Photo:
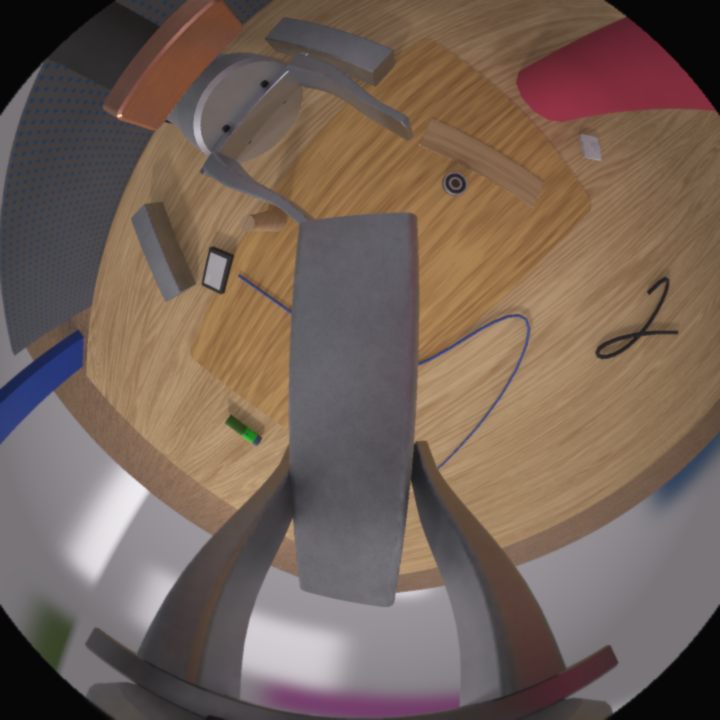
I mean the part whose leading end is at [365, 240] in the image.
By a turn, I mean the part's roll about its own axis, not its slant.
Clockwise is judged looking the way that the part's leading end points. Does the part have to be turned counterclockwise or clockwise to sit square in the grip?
Clockwise
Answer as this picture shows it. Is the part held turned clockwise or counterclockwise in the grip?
Counterclockwise
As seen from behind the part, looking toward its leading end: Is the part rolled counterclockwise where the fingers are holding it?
Yes
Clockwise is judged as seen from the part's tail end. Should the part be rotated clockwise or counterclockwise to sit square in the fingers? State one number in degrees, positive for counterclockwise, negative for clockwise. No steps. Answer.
-12.0
